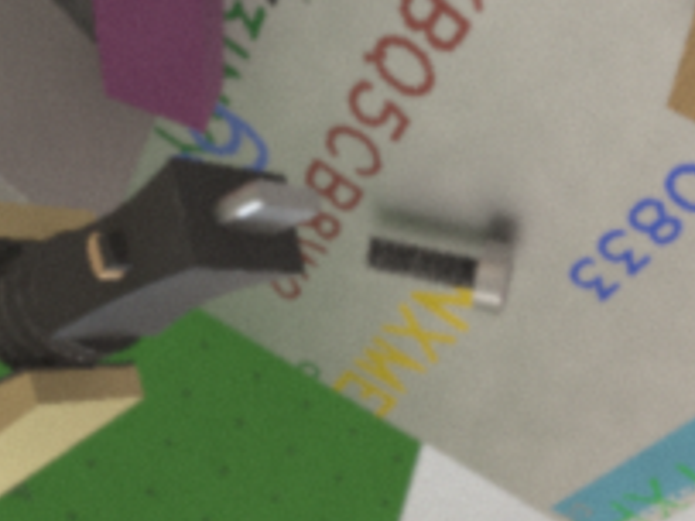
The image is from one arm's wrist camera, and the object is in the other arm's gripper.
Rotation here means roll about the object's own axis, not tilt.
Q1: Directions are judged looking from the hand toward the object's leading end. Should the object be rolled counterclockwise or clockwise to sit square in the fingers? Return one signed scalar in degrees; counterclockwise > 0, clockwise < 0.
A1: 0
